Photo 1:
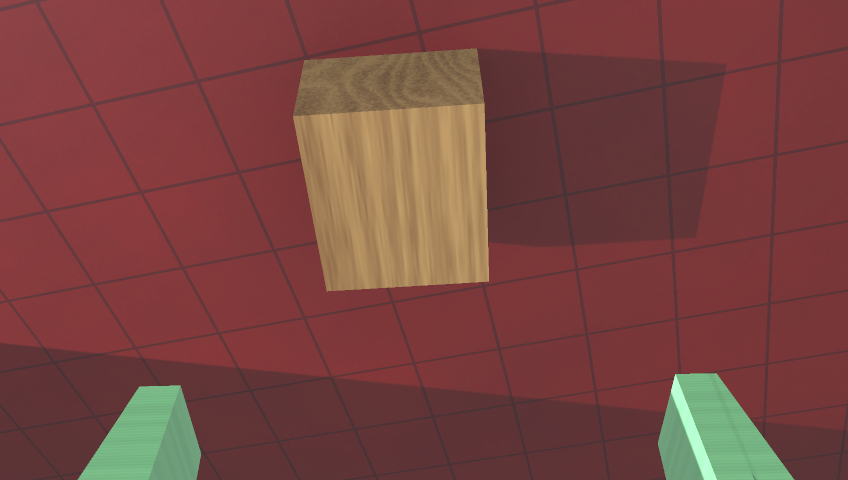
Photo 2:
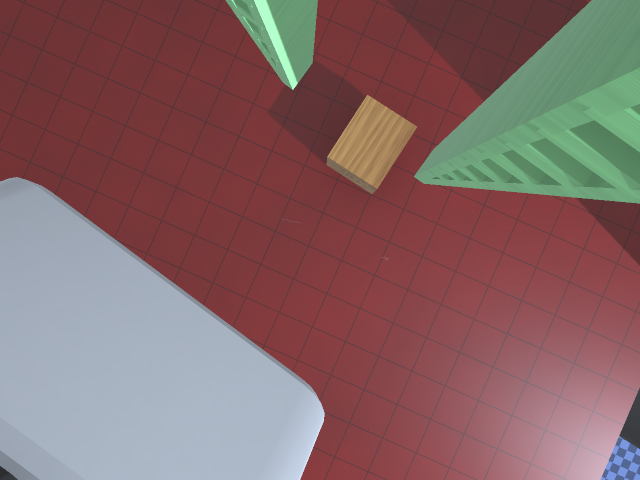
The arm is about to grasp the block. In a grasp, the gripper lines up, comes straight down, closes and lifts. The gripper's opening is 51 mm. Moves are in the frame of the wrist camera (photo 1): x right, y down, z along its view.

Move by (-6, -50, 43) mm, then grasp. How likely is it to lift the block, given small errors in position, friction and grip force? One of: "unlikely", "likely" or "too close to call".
too close to call
